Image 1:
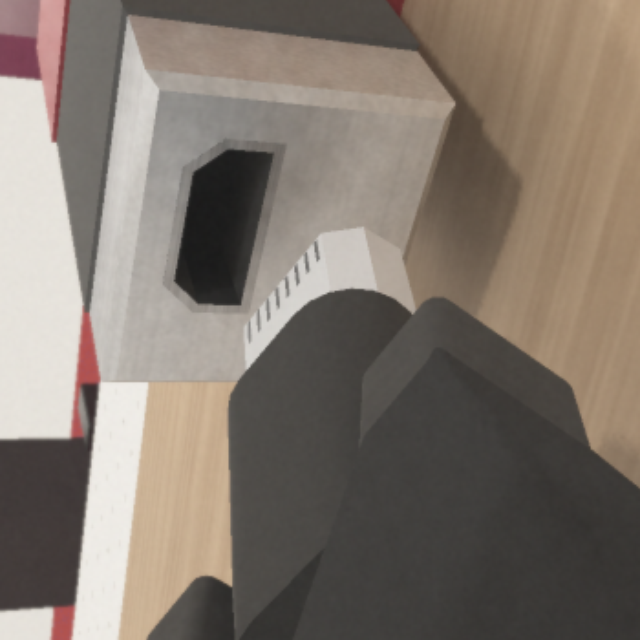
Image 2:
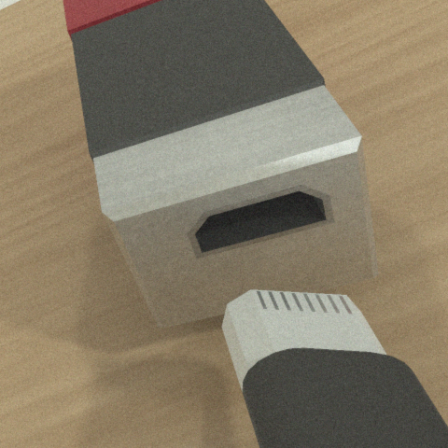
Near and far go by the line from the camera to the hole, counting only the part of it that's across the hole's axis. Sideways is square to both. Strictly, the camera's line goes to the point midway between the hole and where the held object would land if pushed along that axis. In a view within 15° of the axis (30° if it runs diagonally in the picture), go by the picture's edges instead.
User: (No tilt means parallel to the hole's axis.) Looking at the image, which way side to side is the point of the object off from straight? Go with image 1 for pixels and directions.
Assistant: Right
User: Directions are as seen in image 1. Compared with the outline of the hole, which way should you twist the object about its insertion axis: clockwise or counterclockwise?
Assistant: Twist it counterclockwise.
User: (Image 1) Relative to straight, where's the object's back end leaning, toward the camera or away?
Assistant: It's leaning toward the camera.
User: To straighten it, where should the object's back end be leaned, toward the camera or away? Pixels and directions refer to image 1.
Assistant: It should be leaned away from the camera.
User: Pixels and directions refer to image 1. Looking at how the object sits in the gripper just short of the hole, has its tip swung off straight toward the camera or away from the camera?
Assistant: Its tip has swung 5° away from the camera.
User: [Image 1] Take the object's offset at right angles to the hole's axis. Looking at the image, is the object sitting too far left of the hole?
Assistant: No
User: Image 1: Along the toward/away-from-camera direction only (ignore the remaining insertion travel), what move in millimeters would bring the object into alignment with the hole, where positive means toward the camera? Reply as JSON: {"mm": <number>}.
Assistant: {"mm": 3.6}
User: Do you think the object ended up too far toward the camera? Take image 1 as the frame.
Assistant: No
